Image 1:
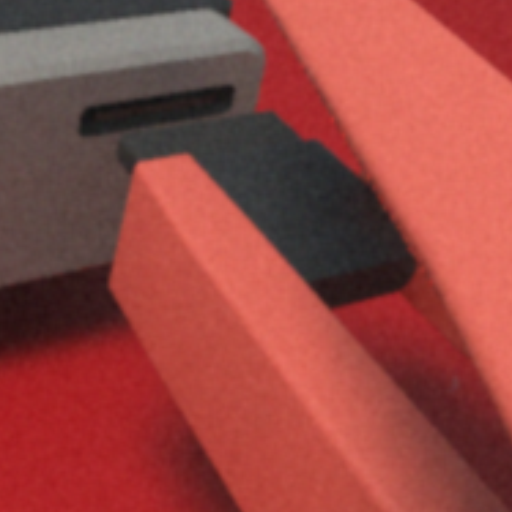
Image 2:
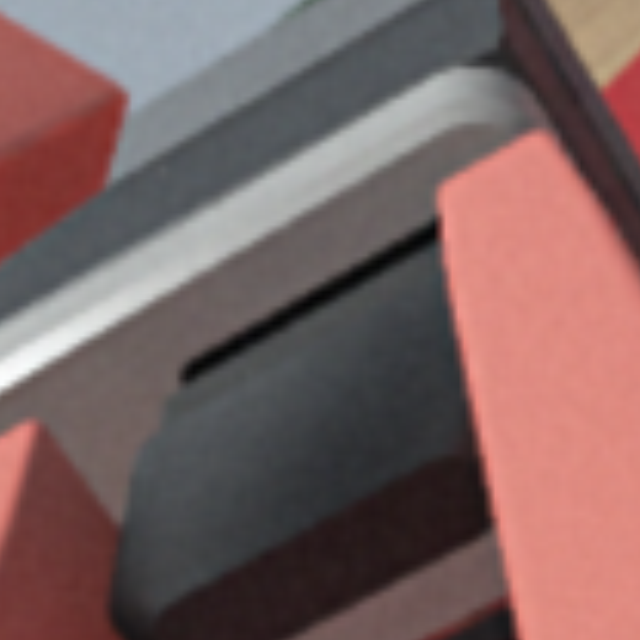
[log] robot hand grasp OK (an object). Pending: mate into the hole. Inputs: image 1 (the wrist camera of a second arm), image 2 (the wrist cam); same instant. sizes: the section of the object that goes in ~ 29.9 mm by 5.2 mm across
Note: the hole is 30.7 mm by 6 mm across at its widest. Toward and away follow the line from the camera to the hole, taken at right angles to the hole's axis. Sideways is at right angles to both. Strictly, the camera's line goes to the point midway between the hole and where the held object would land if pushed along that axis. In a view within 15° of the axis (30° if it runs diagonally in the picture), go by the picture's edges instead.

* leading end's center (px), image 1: (196, 133)
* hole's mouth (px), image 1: (159, 110)
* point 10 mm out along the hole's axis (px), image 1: (191, 139)
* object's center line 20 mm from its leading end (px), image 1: (267, 207)
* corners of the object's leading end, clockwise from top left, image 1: (119, 133), (275, 108), (268, 134), (113, 161)
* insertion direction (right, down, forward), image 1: [-0.47, -0.47, 0.75]
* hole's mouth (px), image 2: (341, 311)
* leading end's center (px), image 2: (329, 338)
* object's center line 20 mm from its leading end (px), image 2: (327, 444)
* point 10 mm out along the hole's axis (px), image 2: (337, 350)
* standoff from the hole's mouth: 0.0108 m
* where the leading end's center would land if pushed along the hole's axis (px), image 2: (334, 297)
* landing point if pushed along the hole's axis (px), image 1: (161, 102)
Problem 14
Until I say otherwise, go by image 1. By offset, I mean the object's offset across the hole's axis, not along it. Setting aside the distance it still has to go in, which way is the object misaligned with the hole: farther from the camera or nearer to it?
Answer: Nearer
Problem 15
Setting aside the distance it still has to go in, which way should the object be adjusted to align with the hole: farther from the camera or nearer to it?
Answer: Farther
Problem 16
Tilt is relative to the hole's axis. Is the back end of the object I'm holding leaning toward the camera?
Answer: No.
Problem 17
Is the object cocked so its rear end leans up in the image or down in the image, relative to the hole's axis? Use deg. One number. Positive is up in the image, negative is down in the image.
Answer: -4
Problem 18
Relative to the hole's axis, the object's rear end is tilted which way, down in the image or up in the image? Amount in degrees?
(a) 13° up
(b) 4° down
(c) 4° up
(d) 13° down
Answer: b
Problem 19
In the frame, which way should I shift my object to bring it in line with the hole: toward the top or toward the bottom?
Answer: bottom
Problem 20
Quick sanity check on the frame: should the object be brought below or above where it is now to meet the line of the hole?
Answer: Below
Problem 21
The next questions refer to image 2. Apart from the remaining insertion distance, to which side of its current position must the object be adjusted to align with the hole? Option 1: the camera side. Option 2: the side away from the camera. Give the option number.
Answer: 2
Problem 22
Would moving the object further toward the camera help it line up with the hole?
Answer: No
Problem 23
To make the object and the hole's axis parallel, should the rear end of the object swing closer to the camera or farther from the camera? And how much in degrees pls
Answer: 4° closer
